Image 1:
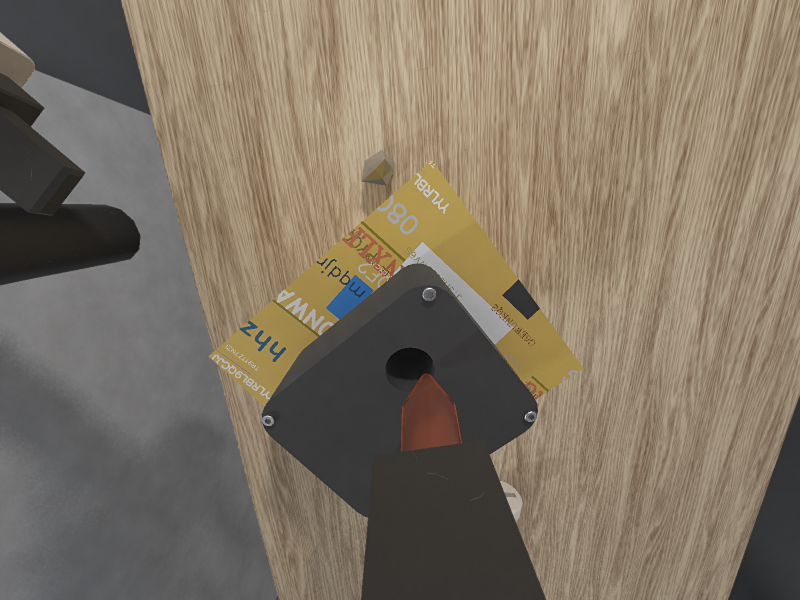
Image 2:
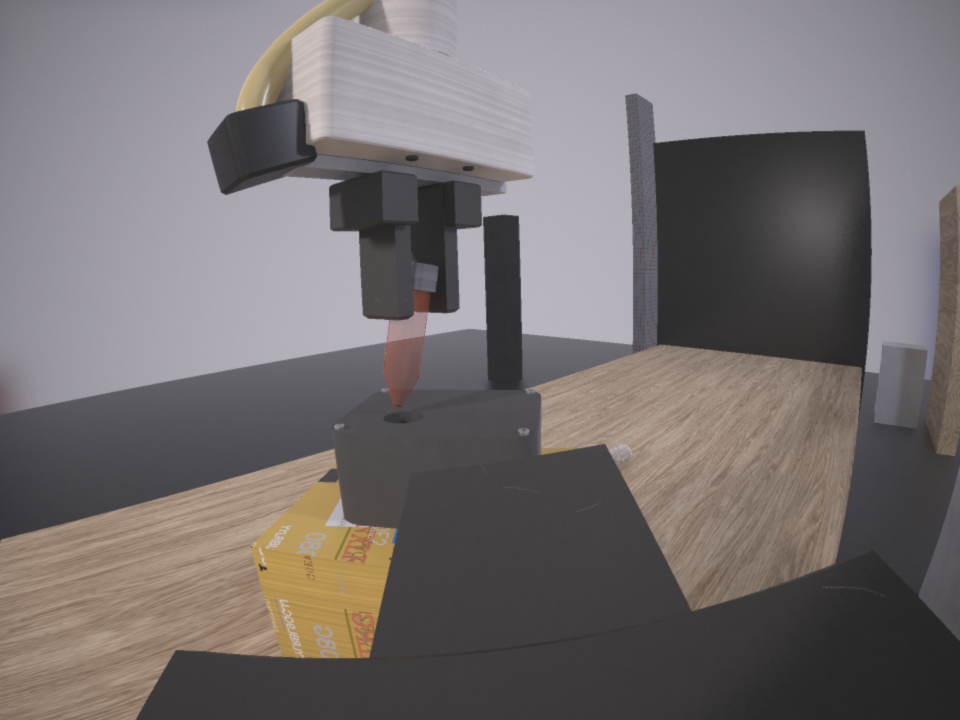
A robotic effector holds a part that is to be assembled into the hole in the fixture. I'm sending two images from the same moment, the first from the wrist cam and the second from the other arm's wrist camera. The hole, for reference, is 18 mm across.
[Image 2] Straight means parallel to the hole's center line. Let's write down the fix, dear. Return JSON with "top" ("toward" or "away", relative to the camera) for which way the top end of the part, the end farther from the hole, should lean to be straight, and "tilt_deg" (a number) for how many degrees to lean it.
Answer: {"top": "toward", "tilt_deg": 3}
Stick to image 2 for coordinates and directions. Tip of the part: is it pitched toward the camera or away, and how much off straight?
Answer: Toward, 3°
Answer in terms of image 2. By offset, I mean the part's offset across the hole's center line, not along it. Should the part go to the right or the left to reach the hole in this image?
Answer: The right
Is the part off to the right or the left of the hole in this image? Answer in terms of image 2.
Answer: The left
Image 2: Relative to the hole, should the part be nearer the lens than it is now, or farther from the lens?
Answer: Nearer
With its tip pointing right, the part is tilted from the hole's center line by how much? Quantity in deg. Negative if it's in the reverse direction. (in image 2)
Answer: -10
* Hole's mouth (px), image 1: [410, 370]
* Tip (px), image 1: [426, 378]
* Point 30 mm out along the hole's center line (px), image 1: [415, 428]
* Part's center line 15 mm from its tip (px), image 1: [428, 411]
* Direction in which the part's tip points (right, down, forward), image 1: [0.04, -0.45, 0.89]
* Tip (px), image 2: [397, 406]
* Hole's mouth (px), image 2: [403, 417]
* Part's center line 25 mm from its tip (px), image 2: [404, 350]
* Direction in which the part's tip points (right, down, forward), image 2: [-0.13, 0.99, 0.10]
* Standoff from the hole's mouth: 3.8 mm
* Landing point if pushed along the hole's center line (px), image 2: [398, 414]
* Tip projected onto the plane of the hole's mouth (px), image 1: [425, 372]
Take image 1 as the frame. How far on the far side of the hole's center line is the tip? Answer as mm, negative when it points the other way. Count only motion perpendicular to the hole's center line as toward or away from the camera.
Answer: 1.7
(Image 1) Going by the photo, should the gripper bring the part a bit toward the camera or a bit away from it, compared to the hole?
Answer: A bit toward the camera, 1.7 mm.
